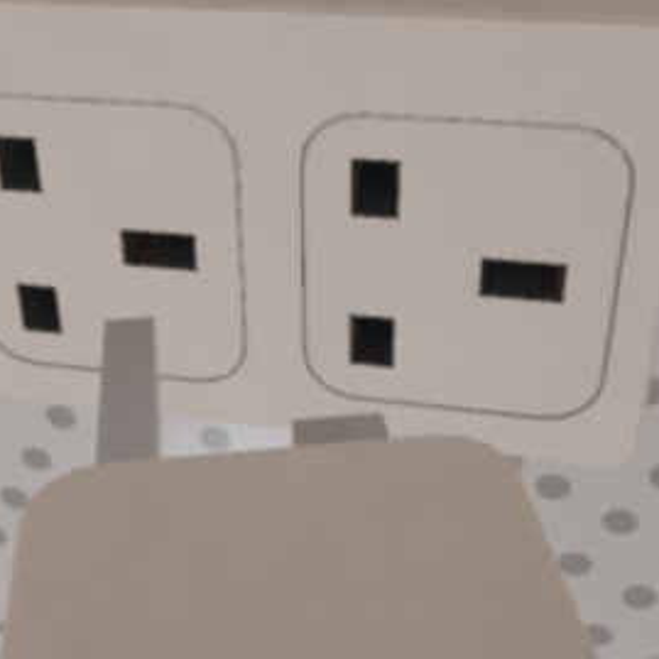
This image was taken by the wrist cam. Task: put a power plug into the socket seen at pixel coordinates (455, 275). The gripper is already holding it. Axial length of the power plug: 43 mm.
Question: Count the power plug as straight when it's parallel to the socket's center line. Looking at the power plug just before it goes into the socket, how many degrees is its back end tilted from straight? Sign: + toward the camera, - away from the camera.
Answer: +2°
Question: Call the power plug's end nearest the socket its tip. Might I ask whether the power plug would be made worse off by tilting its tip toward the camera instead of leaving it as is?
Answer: No
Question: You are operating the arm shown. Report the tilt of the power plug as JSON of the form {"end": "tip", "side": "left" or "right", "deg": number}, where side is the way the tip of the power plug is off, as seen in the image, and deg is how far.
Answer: {"end": "tip", "side": "left", "deg": 15}
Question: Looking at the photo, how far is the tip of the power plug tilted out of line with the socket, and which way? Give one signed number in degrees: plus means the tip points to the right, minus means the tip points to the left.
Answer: -15°
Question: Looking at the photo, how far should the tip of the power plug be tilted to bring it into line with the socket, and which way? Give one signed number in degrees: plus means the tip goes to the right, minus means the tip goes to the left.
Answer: 15°
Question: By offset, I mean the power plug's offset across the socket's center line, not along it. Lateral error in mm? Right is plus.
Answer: -18.3 mm
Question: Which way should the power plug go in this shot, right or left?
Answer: It should go right.
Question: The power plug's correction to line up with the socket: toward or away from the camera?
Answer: Away
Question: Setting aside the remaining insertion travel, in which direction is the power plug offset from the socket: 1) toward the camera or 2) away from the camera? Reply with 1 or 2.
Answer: 1
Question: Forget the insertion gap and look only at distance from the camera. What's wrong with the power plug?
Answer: Too close to the camera.
